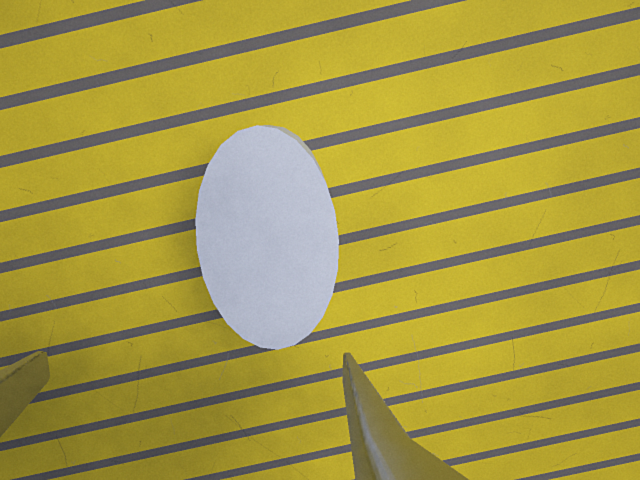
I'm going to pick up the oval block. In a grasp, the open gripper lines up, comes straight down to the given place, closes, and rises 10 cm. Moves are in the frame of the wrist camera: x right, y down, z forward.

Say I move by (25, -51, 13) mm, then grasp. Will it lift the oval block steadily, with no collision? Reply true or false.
true
